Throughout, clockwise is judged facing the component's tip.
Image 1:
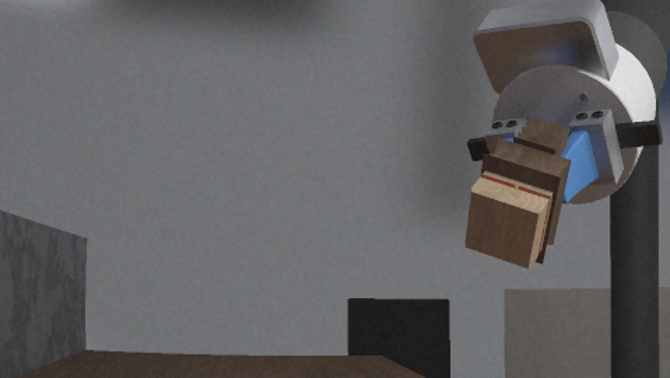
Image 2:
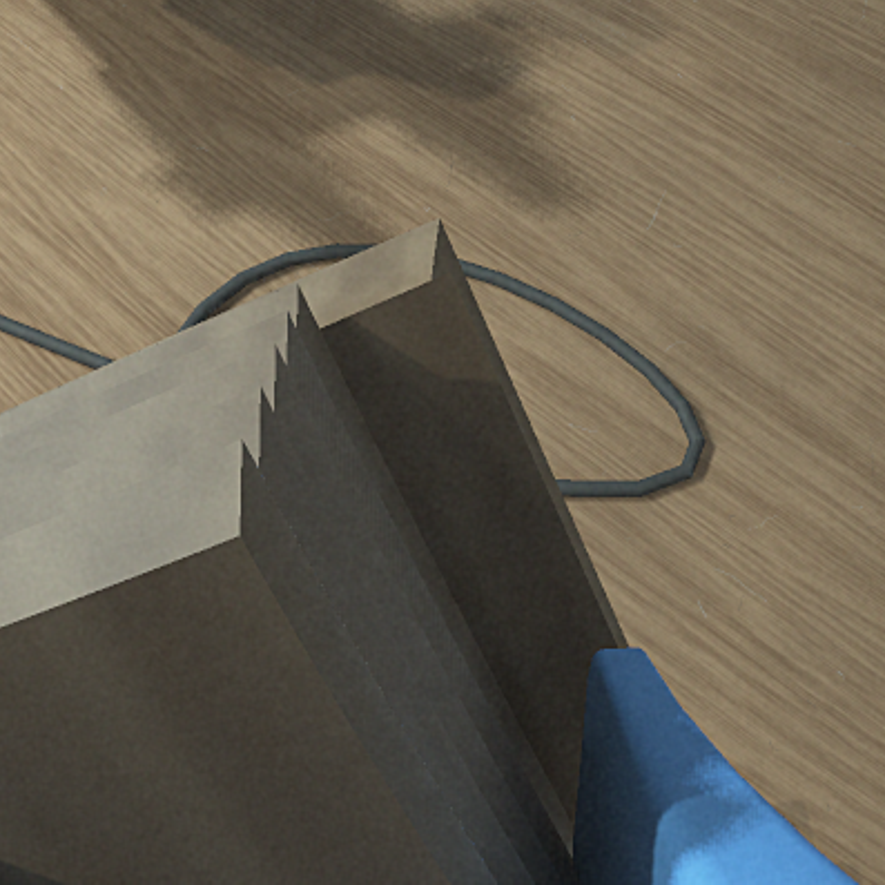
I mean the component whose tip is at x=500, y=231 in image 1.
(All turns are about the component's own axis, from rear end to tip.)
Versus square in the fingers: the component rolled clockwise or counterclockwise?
clockwise

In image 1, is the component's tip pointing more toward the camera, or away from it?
toward

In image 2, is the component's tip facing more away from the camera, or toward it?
away
